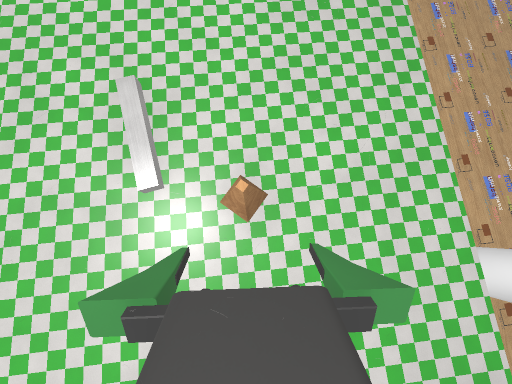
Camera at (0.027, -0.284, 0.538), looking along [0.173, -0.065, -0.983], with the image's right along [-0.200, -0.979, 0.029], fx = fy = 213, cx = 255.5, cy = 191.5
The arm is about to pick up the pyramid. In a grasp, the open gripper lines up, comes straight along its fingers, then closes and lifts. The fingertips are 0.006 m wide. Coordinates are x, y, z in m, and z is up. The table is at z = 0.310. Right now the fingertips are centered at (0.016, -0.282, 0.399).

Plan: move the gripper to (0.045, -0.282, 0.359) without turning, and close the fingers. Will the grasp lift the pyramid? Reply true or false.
false
